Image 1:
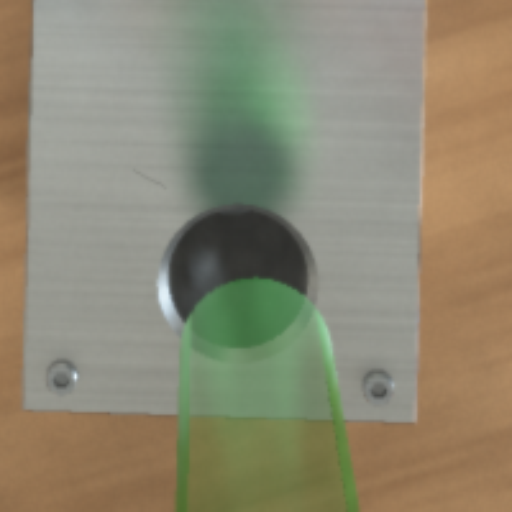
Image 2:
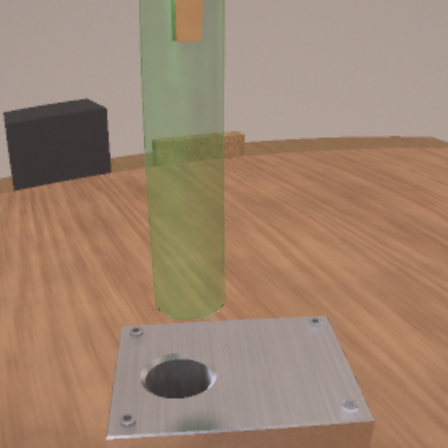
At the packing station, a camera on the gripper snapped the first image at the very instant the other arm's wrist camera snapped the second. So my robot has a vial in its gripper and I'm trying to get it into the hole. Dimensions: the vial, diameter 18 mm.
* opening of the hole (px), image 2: (178,374)
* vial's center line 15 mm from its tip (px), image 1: (261,429)
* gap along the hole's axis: 22.9 mm
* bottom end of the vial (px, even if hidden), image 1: (255,349)
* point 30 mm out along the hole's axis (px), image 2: (171,278)
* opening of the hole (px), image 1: (238,283)
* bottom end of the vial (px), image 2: (190,304)
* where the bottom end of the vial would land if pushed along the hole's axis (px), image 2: (194,376)
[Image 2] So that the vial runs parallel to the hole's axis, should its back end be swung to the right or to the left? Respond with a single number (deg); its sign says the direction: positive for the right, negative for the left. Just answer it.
0
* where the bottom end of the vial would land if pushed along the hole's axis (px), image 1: (248,251)
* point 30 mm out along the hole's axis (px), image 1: (245,423)
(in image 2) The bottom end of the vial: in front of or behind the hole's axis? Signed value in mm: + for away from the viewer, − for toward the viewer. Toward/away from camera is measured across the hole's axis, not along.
-1.3
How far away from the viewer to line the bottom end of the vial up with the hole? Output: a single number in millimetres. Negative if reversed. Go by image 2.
+1.3
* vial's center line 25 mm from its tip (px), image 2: (186,212)
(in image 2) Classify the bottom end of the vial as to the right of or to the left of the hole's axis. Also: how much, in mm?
right, 4.4 mm
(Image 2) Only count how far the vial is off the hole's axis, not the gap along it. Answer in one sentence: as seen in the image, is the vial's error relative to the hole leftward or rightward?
Its error is rightward.
